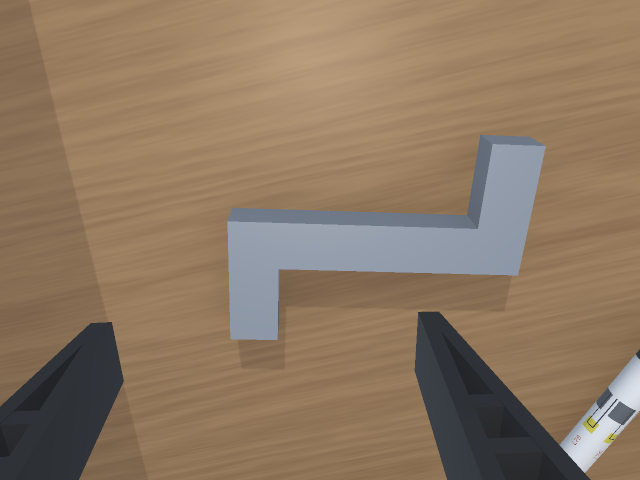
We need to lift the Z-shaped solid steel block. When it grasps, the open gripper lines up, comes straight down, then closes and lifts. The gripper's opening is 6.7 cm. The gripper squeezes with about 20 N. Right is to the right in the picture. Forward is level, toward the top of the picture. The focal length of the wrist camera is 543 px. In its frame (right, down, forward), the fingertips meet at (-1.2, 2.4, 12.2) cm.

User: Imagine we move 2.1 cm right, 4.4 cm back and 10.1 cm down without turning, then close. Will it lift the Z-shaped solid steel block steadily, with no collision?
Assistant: No
